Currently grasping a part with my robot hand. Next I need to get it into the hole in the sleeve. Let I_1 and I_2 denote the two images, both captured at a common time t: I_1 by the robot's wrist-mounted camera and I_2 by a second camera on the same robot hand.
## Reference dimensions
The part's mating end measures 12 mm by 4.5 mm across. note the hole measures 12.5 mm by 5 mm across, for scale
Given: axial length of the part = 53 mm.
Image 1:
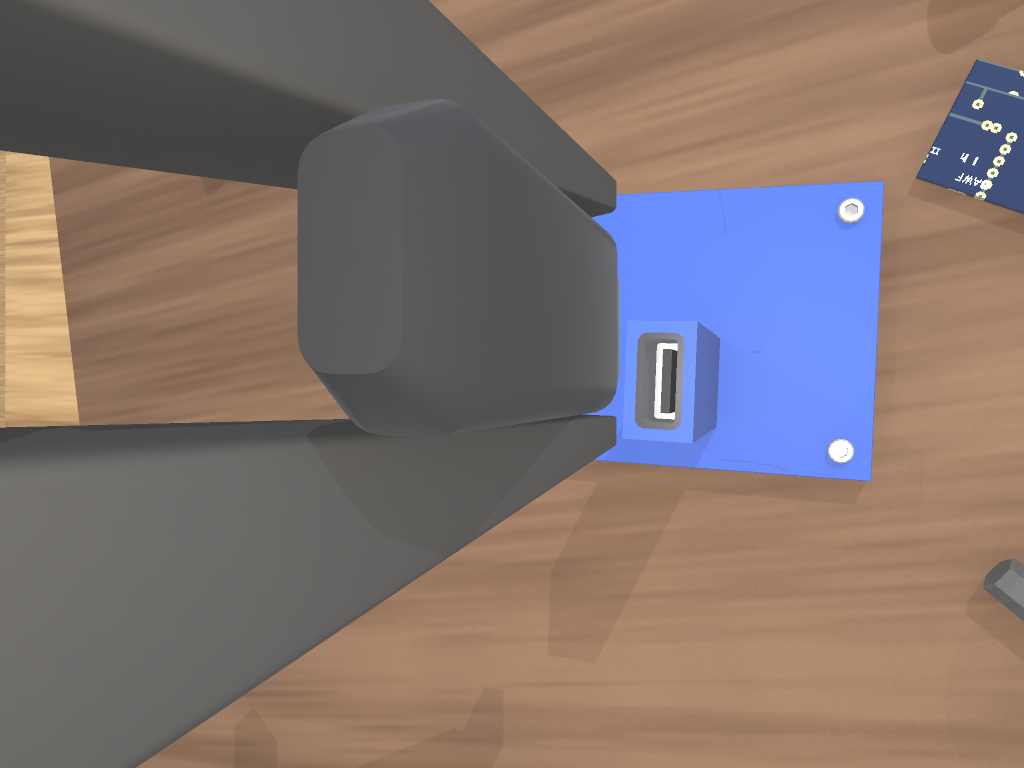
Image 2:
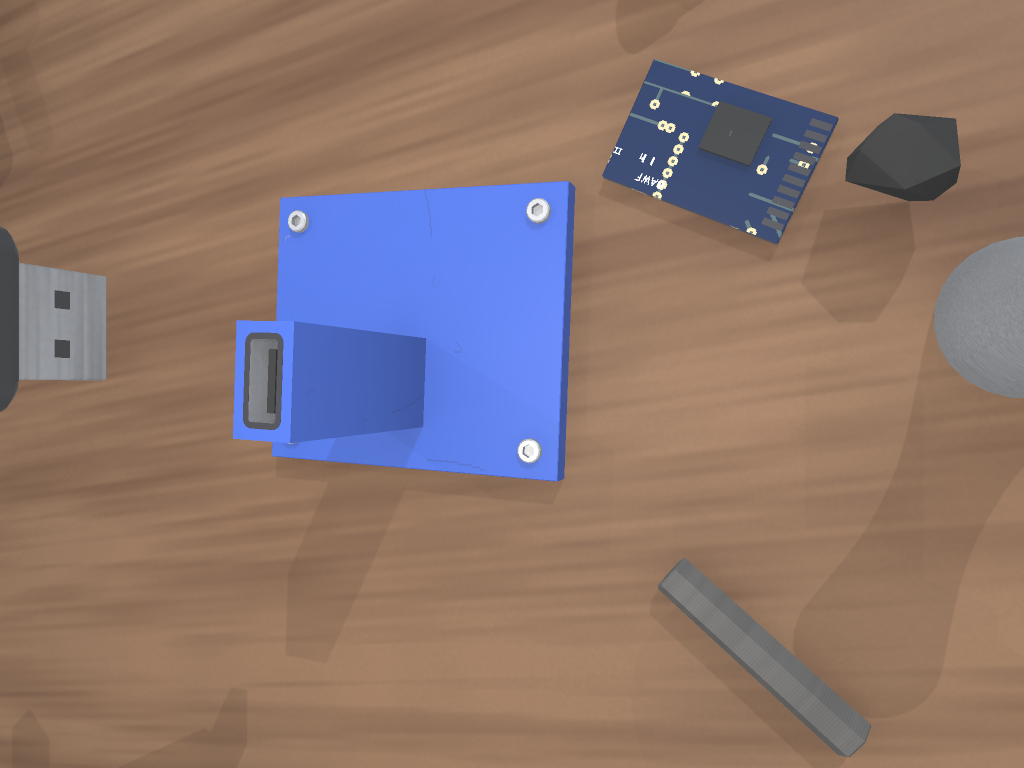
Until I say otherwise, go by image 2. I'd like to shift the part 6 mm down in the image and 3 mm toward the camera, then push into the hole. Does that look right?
No. Turn the part 2 degrees clockwise, as seen from its tail end. Then make that move, and guide it straight in.
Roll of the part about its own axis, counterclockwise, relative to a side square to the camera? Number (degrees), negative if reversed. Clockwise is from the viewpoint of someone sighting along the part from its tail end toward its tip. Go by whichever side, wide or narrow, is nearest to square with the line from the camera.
5
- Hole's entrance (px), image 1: (659, 380)
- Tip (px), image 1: (600, 328)
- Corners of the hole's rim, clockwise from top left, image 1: (644, 338), (677, 339), (674, 423), (641, 421)
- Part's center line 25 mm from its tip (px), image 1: (532, 307)
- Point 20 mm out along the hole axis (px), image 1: (634, 380)
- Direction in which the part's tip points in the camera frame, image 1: [0.34, 0.00, 0.94]
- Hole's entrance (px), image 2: (262, 380)
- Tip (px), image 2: (93, 328)
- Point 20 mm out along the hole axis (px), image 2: (155, 380)
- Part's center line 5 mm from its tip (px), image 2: (53, 325)
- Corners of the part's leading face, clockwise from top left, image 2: (79, 278), (108, 276), (108, 380), (79, 380)
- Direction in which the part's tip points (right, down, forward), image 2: [0.34, 0.00, 0.94]
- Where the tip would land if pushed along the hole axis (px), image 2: (248, 341)
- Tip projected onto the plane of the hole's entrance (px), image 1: (641, 341)
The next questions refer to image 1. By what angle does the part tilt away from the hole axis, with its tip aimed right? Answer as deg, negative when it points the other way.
0
